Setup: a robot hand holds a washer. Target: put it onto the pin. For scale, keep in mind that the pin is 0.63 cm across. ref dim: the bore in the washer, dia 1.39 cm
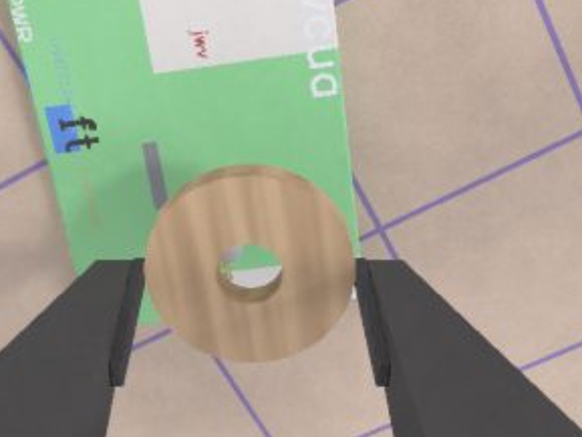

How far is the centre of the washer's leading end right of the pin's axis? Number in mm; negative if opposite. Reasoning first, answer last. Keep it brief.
Leading end at x=250, y=258, pin at x=227, y=249
Gap along the axis ≈ 2.1 mm
Pushed straight on, it lands at x=250, y=254
Its miss has a component of 23.4 px right
Scale that way ≈ 4.71 px/mm
Offset = 23.4 / 4.71 = 5.0 mm
=> 5.0

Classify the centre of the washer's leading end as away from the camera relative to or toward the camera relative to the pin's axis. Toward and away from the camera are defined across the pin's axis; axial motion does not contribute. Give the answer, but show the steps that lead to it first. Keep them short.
Leading end at x=250, y=258, pin at x=227, y=249
Gap along the axis ≈ 2.1 mm
Pushed straight on, it lands at x=250, y=254
Its miss has a component of 3.5 px away from the camera
Scale that way ≈ 4.24 px/mm
Offset = 3.5 / 4.24 = 0.8 mm
=> away

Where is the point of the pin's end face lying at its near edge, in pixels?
x=228, y=235

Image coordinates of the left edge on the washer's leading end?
x=148, y=250

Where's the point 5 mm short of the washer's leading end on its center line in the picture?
x=249, y=270

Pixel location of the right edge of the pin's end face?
x=242, y=250

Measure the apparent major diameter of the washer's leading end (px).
204 px

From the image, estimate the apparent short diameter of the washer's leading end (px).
181 px

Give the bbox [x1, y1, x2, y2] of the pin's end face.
[212, 235, 242, 262]

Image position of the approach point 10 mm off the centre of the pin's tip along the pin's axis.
x=225, y=270

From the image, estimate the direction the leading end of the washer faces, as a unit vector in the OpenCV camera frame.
[0.03, -0.46, 0.89]

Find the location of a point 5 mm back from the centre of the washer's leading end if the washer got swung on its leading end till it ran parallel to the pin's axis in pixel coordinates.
x=249, y=269

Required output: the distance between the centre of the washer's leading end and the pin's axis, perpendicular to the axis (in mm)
5.0 mm
